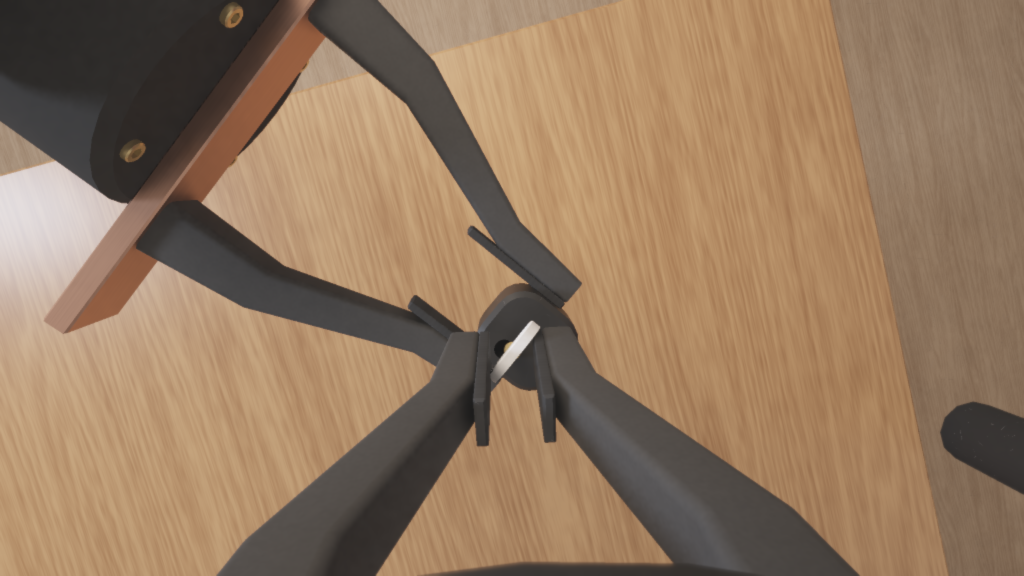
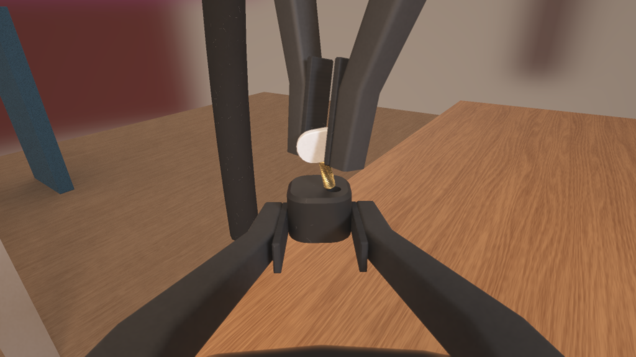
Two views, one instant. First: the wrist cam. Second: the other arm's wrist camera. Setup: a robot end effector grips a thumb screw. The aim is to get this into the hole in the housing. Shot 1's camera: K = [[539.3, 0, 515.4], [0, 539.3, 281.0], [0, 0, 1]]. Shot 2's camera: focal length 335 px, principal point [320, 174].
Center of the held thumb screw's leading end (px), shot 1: [512, 349]
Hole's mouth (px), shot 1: [504, 349]
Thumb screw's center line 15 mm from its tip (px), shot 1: [513, 351]
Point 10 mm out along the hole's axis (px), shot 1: [504, 360]
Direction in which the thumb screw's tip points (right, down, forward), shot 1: [-0.02, 0.11, 0.99]
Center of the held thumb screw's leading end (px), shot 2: [329, 185]
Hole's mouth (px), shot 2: [333, 189]
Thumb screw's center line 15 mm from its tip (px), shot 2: [321, 147]
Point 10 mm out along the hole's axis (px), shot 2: [333, 161]
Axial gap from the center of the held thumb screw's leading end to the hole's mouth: 0.6 mm
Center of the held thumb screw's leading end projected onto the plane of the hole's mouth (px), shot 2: [329, 187]
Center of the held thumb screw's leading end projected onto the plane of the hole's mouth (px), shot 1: [512, 349]
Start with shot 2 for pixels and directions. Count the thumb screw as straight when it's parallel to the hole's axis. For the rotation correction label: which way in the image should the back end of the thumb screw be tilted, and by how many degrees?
Right, 10.2°
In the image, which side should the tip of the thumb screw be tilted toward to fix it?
Left
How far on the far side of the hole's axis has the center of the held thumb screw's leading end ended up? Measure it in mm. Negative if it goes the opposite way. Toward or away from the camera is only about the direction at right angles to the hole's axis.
1.5
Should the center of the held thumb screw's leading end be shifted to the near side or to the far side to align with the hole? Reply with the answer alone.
Near side
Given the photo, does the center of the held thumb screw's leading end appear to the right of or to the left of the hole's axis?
Left
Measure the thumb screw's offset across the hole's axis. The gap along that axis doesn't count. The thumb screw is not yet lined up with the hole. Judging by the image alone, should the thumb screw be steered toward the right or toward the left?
Toward the right
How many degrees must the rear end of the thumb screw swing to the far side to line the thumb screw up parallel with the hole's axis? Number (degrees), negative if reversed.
9.5
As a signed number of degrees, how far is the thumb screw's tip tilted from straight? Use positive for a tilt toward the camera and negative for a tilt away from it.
-9.5°
